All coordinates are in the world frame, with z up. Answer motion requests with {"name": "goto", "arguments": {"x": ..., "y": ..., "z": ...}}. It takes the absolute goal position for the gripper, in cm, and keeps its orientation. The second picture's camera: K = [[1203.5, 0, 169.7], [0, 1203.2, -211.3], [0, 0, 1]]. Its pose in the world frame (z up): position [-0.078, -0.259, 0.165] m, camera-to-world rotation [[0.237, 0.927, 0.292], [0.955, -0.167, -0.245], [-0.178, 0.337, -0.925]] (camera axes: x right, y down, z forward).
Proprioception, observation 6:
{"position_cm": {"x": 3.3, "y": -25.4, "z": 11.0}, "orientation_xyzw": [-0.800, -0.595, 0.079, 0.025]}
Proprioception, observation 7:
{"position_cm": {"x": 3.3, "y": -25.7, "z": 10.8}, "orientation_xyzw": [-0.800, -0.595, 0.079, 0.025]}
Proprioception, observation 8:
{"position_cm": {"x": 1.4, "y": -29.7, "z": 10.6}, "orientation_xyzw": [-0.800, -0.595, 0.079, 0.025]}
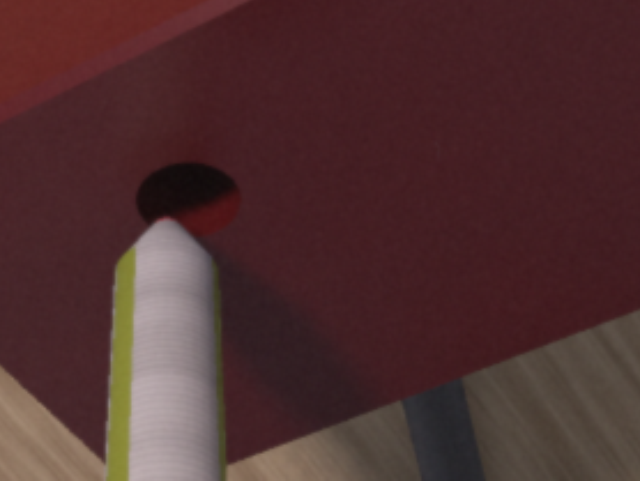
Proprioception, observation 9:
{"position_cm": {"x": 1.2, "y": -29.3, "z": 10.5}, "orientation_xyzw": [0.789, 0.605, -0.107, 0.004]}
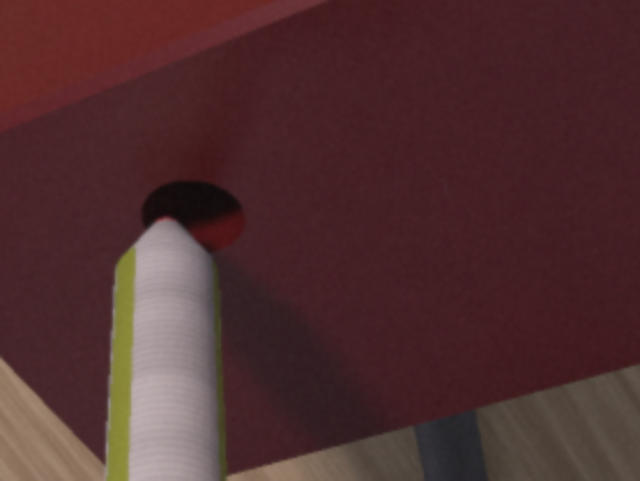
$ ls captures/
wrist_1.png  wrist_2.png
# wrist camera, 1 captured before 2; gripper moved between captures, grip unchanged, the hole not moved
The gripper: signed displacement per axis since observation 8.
{"x": -0.2, "y": 0.4, "z": -0.1}
